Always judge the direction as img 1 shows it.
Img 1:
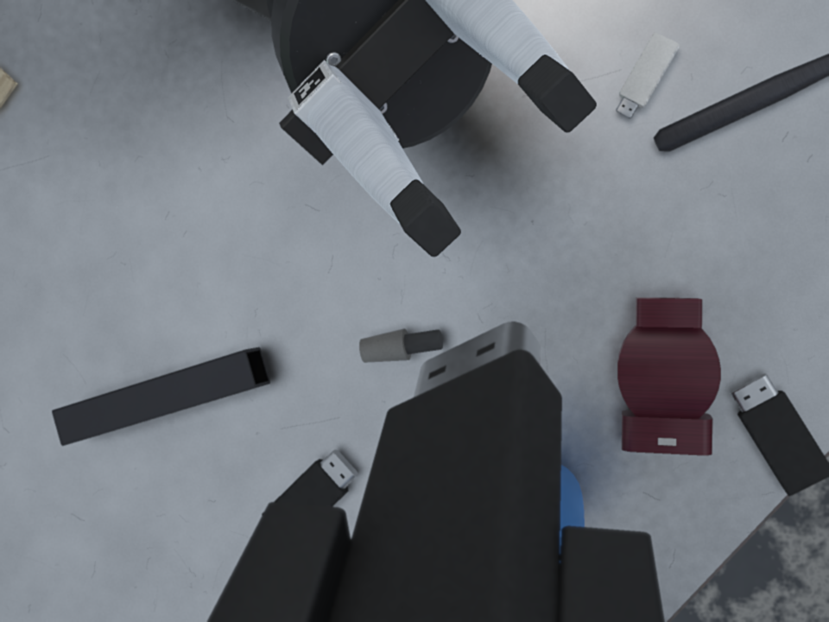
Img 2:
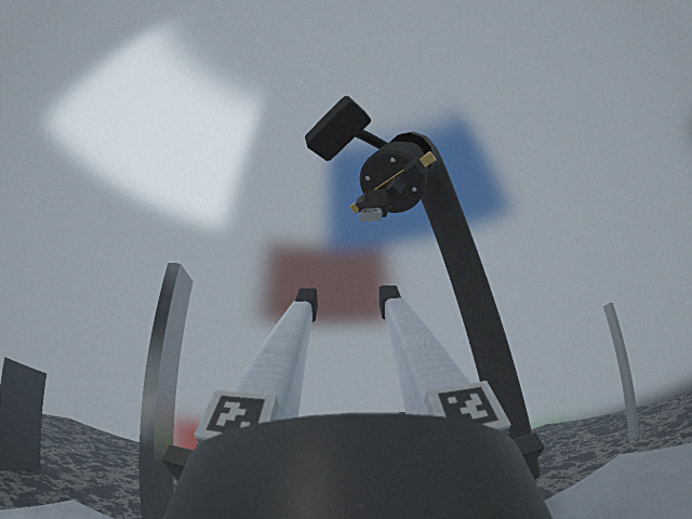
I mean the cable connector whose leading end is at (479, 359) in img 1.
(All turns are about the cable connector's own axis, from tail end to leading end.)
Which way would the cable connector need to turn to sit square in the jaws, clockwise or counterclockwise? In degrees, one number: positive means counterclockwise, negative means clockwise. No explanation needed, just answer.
-31
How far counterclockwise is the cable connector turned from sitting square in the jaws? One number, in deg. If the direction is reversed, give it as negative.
31
